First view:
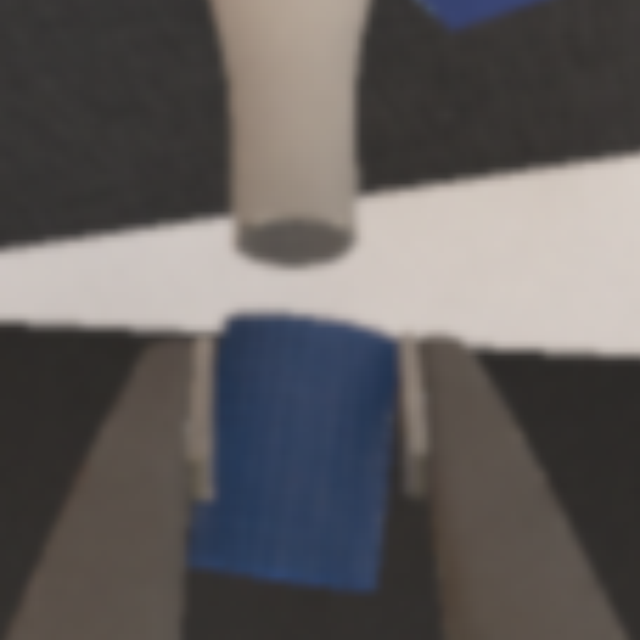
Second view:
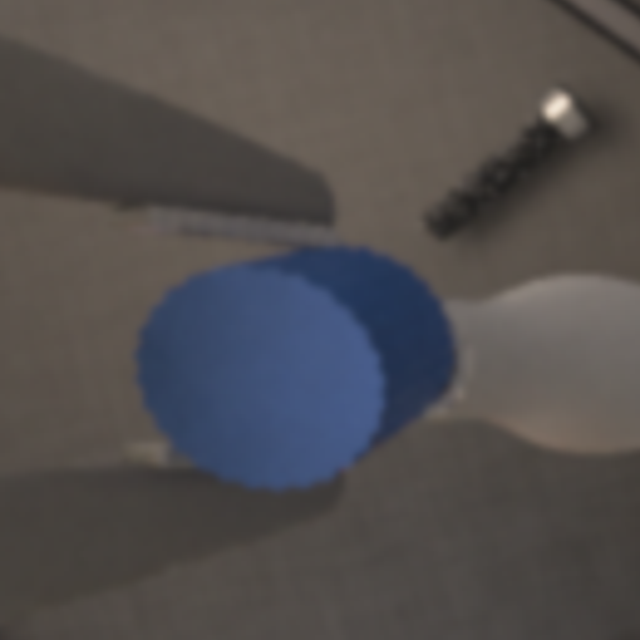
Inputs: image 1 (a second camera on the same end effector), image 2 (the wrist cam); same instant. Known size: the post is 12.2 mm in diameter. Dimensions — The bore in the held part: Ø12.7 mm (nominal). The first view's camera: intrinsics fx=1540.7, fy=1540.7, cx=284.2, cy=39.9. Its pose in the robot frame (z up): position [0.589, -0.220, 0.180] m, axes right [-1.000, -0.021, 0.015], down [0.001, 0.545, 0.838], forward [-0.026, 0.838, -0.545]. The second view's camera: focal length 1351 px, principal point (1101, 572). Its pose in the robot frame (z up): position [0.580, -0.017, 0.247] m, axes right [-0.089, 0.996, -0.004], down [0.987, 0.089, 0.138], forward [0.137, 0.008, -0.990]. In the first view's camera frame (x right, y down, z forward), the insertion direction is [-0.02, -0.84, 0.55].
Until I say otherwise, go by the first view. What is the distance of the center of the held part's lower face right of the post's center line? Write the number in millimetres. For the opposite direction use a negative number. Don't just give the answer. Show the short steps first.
Leading end at (312, 331), post at (295, 243)
Gap along the axis ≈ 9.1 mm
Pushed straight on, it lands at (310, 243)
Its miss has a component of 14.9 px right
Scale that way ≈ 10.36 px/mm
Offset = 14.9 / 10.36 = 1.4 mm
=> +1.4

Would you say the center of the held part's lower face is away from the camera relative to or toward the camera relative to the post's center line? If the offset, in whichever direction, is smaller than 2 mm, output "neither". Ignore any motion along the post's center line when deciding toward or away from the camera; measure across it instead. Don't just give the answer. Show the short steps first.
The first view: leading end at (312, 331), post at (295, 243)
The second view: leading end at (354, 340), post at (406, 358)
Let g be the gap along the axis, d the offset away from the first view's camera, and s the offset to the right in the first view
s ≈ 1.4 mm
In the first view it looks 8.2 mm out along the axis: 0.9 g + 0.43 d = 8.2
In the second view it looks 4.1 mm out along the axis: 0.46 g - 0.89 d - 0.01 s = 4.1
Solving: g = 9.1 mm, d = 0.1 mm
=> neither

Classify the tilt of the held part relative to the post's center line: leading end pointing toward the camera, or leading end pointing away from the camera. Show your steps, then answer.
If it were straight, the held part would be seen about 68° from end-on
It's seen about 80° from end-on
Its tail end leans 80 - 68 = 12° away from the camera, so its leading end points toward the camera
=> Toward

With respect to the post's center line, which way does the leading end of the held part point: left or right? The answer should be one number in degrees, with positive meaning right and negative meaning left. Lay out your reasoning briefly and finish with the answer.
Leading end at (312, 331)
20 mm back along its center line: (282, 555)
If it were straight, that would be at (318, 550)
The difference has a component of 35.7 px left
At about 11.43 px/mm, that's 35.7 / 11.43 = 3.1 mm
Its tail end leans asin(3.1 / 20) = 9° that way, so its leading end points right
=> +9
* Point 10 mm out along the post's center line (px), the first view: (297, 341)
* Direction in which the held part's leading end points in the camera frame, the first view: [0.14, -0.93, 0.35]
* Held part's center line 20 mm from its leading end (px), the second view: (270, 376)
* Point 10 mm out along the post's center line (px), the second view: (348, 356)
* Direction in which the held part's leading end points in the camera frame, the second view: [-0.20, -0.30, 0.93]
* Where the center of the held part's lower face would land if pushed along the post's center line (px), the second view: (406, 343)
